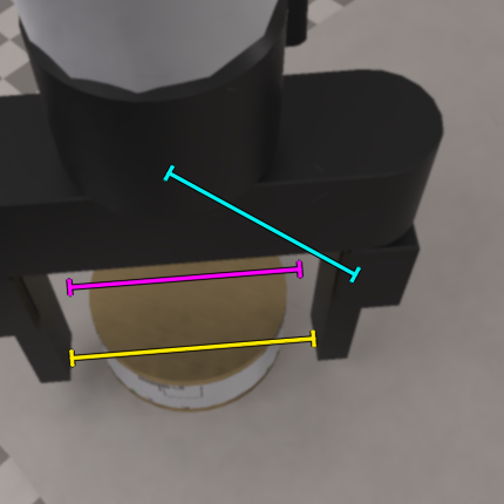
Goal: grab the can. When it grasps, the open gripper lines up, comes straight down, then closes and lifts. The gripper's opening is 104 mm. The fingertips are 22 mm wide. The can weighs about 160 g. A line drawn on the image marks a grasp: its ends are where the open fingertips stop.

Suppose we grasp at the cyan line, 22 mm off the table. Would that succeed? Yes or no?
No
